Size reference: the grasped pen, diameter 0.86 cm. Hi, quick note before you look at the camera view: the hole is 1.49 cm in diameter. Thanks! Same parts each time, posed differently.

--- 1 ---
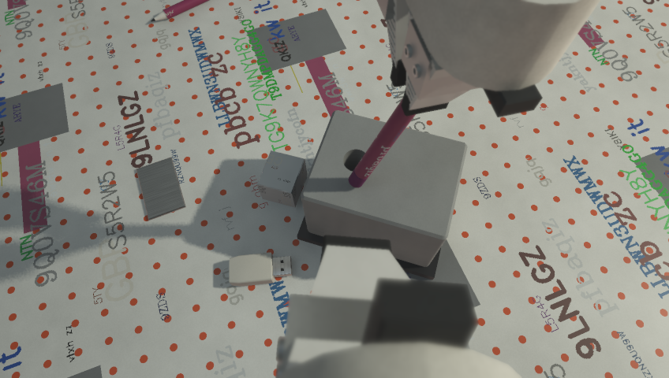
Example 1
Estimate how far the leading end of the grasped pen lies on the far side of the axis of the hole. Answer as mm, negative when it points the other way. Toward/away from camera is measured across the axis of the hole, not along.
-15.3

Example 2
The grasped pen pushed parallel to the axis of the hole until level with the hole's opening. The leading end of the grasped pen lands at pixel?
[354, 184]

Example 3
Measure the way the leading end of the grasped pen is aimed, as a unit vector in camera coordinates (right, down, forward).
[-0.31, 0.46, 0.83]

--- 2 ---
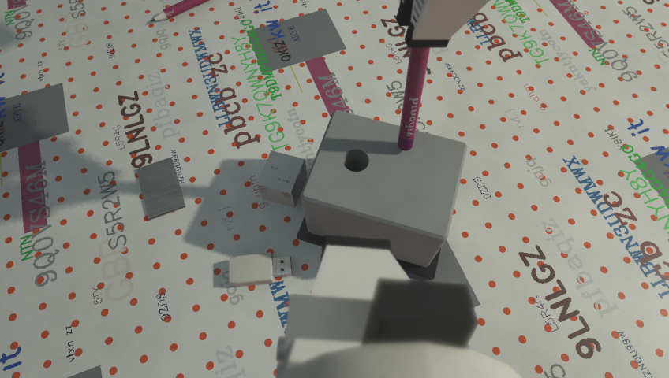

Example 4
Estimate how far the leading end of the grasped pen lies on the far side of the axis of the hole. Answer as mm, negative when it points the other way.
12.8

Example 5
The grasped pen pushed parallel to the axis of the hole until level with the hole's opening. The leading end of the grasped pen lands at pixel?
[404, 148]

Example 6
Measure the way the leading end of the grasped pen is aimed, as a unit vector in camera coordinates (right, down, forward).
[0.03, 0.56, 0.83]

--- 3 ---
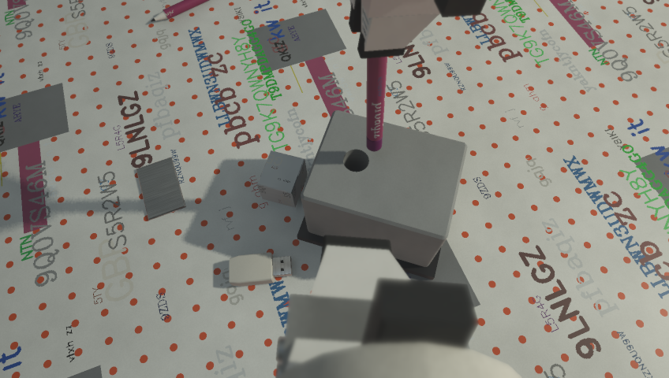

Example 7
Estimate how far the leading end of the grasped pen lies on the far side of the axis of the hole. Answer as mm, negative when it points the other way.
3.5

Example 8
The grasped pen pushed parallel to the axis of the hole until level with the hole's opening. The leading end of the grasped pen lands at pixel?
[372, 156]

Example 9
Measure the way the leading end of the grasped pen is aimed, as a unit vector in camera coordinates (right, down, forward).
[0.05, 0.47, 0.88]

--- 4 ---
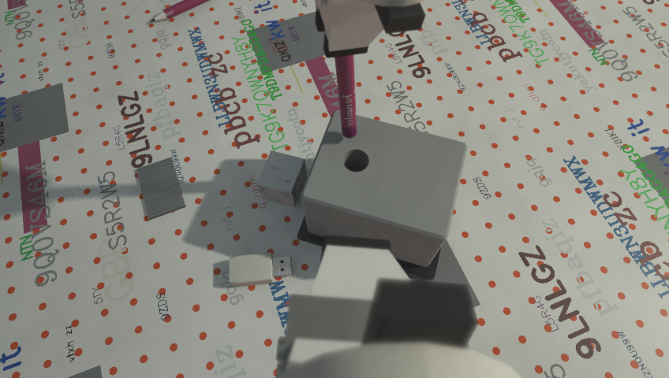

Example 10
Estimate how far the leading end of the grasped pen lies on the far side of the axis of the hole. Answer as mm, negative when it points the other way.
15.5

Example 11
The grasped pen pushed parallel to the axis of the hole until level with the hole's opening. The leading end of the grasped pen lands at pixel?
[349, 137]

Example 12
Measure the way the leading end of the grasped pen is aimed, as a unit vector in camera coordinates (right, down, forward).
[0.06, 0.41, 0.91]

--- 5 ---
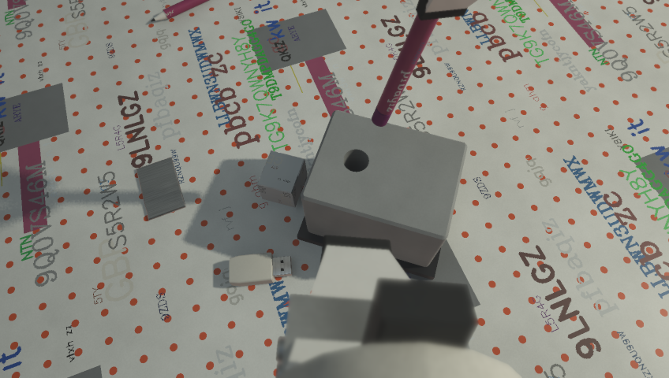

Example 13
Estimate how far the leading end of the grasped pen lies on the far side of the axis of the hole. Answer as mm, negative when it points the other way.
9.8

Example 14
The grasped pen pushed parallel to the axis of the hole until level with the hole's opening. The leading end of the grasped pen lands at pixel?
[375, 147]

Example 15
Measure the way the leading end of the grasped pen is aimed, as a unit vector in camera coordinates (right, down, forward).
[-0.20, 0.47, 0.86]

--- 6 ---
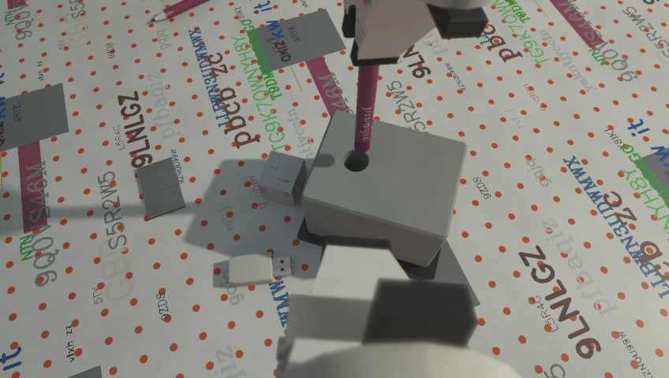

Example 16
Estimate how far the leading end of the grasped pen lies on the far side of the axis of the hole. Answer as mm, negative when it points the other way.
1.2

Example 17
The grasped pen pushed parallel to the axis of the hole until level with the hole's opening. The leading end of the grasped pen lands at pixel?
[361, 158]

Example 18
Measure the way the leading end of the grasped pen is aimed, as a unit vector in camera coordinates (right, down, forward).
[0.00, 0.43, 0.90]

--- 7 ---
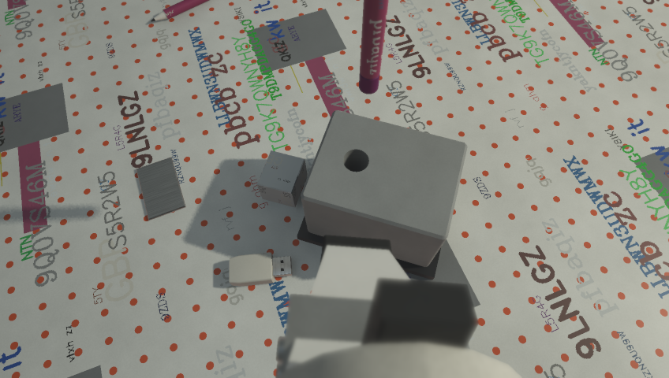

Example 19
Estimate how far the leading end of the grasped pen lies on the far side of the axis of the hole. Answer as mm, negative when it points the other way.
1.0

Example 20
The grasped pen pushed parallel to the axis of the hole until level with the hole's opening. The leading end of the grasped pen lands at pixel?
[362, 159]

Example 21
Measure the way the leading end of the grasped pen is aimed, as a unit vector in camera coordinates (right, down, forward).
[0.01, 0.44, 0.90]

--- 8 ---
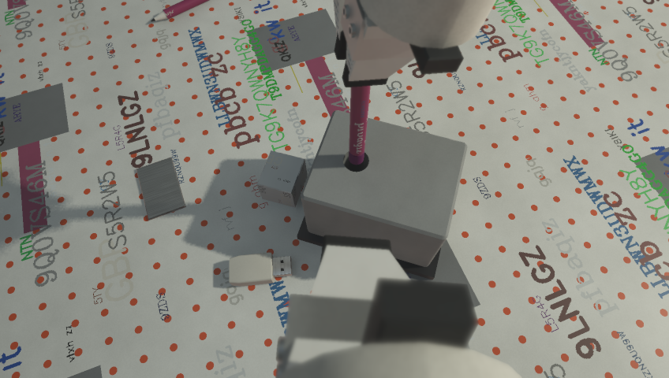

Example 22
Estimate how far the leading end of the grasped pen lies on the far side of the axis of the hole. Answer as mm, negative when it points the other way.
0.0

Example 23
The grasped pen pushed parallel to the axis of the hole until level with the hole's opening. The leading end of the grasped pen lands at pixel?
[356, 160]

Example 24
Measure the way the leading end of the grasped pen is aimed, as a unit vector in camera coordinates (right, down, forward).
[0.01, 0.44, 0.90]
